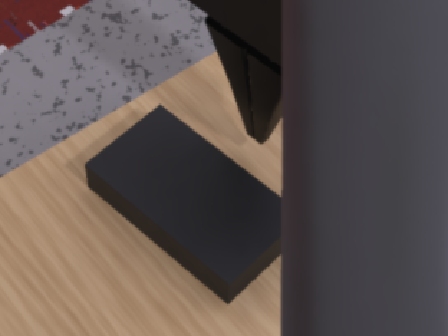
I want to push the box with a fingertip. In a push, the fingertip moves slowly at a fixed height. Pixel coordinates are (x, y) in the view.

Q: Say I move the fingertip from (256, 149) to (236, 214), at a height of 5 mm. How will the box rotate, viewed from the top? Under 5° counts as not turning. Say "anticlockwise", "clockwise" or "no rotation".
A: clockwise
